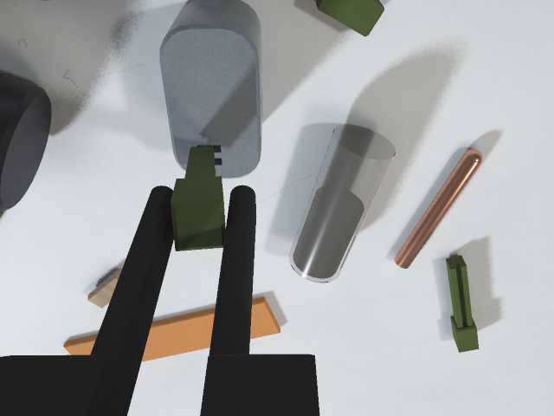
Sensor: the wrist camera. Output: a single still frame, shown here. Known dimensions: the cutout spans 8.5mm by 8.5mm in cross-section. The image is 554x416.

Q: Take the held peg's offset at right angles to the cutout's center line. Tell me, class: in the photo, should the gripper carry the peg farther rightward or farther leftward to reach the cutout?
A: It should carry it farther rightward.
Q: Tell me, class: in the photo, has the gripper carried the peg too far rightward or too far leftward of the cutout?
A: It has carried it too far leftward.
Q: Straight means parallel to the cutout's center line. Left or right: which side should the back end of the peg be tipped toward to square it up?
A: Left
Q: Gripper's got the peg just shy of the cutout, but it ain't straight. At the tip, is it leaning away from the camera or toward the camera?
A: Away
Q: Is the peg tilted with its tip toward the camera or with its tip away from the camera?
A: It's tilted 20° with its tip away from the camera.
